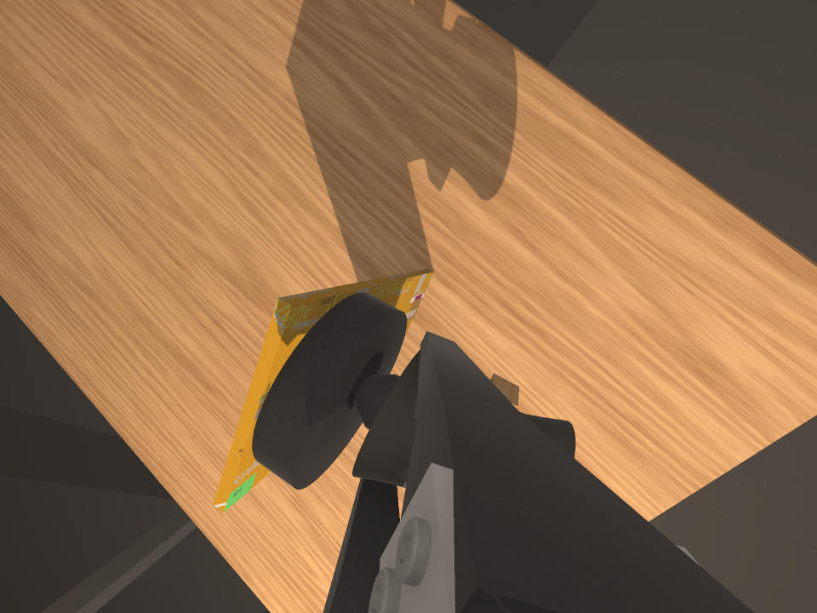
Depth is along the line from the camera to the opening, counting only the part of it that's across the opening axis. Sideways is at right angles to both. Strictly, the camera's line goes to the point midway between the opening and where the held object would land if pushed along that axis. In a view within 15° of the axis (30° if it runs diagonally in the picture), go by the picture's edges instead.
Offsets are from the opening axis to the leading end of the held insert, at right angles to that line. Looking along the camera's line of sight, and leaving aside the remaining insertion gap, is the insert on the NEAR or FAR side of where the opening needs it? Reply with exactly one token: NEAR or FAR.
NEAR

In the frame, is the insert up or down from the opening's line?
It's down from the line in the frame.
